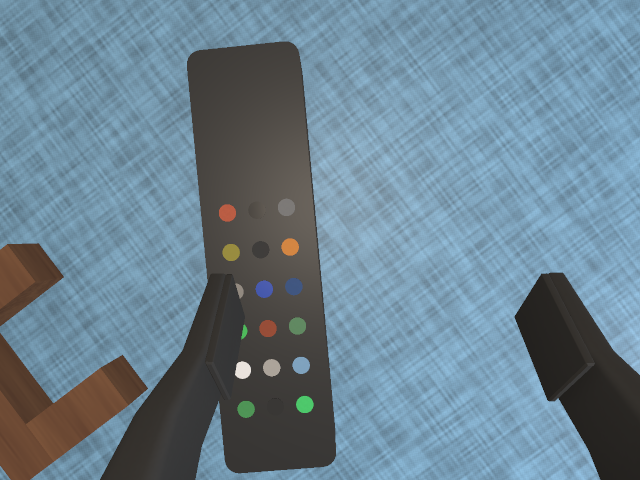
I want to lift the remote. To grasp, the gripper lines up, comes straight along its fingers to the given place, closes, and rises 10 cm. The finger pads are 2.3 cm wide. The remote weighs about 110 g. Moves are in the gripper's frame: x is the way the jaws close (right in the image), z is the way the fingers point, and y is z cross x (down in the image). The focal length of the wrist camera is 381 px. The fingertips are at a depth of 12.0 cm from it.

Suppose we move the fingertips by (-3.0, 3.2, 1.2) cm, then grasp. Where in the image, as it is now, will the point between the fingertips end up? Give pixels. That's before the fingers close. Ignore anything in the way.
(296, 319)

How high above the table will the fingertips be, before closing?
2.0 cm

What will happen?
It's held firmly, and lifts cleanly.
